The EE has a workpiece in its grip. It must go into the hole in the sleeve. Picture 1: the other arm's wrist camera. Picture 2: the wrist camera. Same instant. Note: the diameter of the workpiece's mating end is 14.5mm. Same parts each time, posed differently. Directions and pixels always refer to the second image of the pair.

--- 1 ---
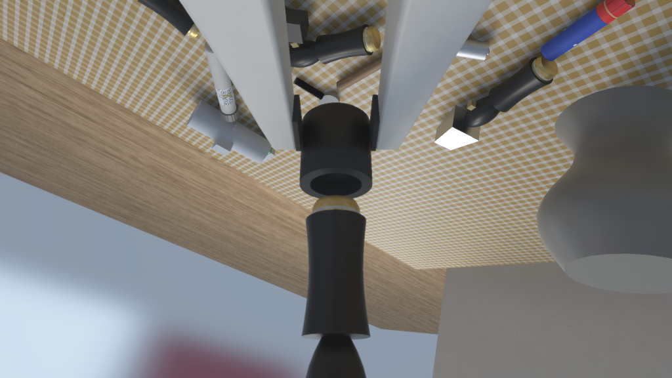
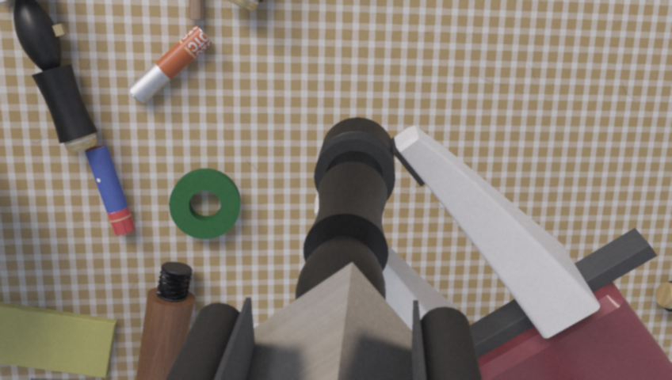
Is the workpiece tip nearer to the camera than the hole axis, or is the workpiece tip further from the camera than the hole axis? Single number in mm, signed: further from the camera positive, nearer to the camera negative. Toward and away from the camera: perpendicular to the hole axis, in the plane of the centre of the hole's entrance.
0.0

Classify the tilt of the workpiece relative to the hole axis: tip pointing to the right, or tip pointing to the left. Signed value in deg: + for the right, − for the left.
0

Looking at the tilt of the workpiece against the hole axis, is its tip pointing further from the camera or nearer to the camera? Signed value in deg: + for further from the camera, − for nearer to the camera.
0
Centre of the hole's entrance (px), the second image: (354, 178)
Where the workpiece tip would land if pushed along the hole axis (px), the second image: (354, 178)

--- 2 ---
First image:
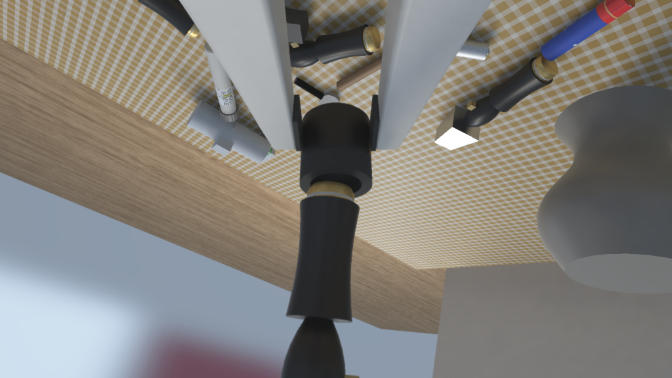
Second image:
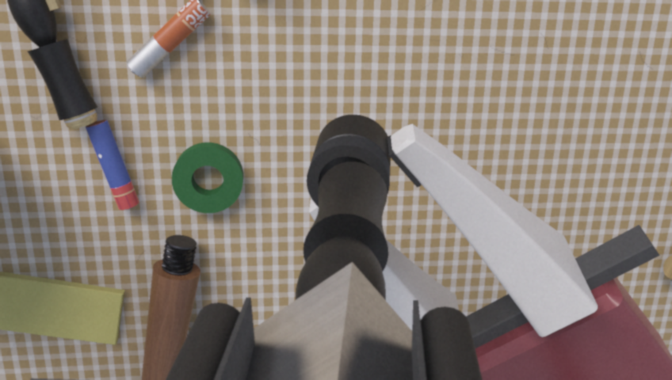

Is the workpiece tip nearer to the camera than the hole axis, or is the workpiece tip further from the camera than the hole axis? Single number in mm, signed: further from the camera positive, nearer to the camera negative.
-0.3

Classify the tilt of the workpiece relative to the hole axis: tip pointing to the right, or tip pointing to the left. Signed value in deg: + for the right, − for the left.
-1

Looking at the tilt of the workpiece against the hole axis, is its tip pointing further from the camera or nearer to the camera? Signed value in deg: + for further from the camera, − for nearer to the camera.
6
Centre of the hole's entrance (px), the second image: (347, 183)
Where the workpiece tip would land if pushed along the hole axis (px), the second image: (353, 183)
